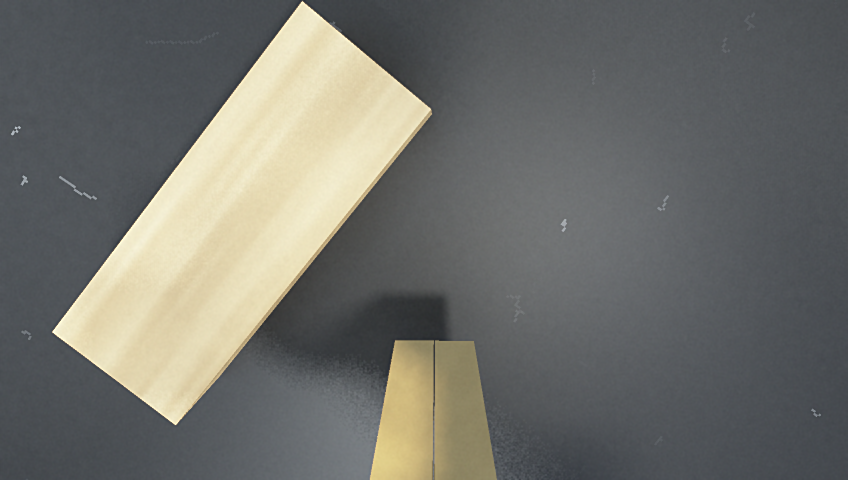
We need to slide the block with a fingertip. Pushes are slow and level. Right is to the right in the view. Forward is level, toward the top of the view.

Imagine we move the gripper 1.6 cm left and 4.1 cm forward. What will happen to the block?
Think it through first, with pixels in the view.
The push goes from [434, 366] to [325, 101].
In the view, it goes mostly up.
The center of mass is at [254, 215]. Projected to the push's height, it's at [244, 220].
The push's line passes right of the center of mass.
Pushing up, right of the center of mass, turns it counterclockwise.
Answer: It slides, and turns counterclockwise by about 30° (seen from above).

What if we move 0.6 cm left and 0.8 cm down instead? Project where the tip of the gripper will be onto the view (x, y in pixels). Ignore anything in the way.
[400, 349]

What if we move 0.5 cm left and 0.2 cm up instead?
[403, 371]

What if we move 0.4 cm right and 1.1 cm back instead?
[456, 432]
